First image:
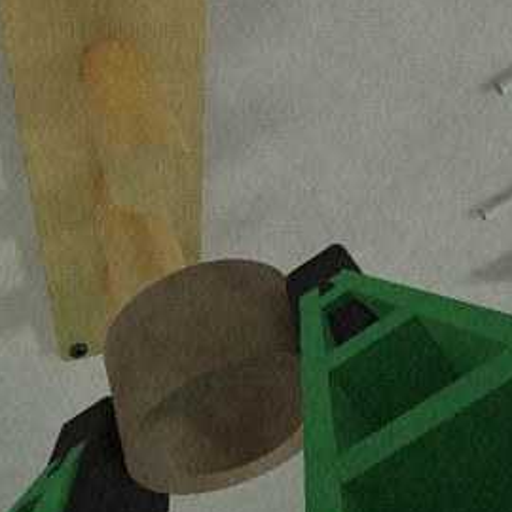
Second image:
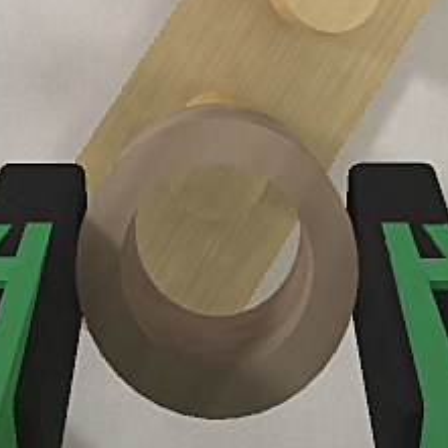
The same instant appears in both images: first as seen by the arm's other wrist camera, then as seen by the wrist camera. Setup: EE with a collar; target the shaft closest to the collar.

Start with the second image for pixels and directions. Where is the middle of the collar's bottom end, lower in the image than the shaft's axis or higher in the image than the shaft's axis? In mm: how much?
lower, 1 mm

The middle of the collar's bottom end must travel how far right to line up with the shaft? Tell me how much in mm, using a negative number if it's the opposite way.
0

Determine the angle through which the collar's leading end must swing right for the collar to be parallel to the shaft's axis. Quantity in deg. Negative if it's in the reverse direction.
0
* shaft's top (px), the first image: [153, 180]
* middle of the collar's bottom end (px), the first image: [202, 329]
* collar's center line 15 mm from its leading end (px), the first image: [236, 424]
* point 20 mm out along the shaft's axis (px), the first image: [181, 259]
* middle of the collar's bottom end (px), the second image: [217, 227]
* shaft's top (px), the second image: [217, 165]
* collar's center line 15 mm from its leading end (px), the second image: [216, 262]
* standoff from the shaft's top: 35 mm
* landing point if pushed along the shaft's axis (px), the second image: [217, 174]
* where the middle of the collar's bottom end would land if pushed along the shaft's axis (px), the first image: [149, 175]

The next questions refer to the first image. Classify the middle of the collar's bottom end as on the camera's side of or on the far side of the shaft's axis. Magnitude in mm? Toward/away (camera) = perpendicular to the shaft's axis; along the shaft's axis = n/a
camera's side, 1 mm
